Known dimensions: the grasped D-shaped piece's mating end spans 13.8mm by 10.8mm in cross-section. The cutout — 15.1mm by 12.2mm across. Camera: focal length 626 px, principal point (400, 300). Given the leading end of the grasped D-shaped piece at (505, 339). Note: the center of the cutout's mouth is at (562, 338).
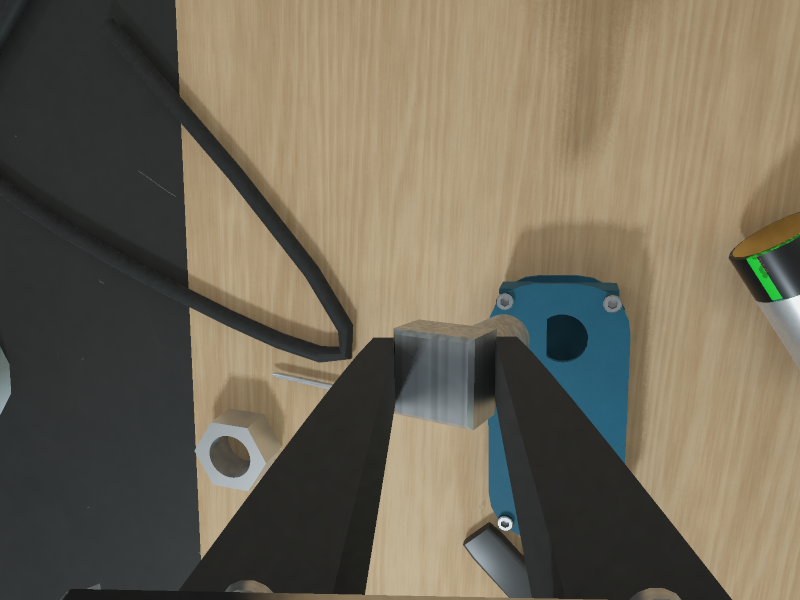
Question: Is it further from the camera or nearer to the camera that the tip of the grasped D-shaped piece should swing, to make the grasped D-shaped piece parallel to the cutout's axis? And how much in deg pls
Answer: Nearer, 1°
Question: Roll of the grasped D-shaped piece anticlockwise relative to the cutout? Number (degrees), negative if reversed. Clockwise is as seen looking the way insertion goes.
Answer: -1
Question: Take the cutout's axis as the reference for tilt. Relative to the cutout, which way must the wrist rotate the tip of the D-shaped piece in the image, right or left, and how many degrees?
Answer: Left, 17 degrees
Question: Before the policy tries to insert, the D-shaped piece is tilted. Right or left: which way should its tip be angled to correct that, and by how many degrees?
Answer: Left, 17 degrees
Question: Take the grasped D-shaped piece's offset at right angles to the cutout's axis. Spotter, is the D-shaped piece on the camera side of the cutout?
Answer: Yes
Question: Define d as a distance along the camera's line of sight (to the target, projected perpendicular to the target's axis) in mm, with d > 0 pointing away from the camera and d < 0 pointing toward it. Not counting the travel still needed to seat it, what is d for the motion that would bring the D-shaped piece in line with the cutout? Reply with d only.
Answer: 4.9
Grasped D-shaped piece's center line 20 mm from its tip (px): (473, 356)
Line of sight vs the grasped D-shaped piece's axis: 25°
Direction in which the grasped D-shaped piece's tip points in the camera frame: [0.52, -0.15, 0.84]
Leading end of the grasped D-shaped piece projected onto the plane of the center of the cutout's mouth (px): (514, 314)
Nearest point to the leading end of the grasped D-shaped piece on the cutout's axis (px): (560, 368)
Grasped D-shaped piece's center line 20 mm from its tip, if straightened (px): (496, 363)
